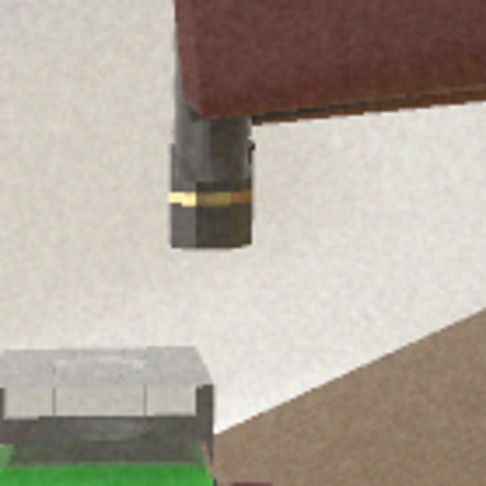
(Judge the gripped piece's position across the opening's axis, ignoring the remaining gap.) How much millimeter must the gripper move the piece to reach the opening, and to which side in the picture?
10.9 mm to the left
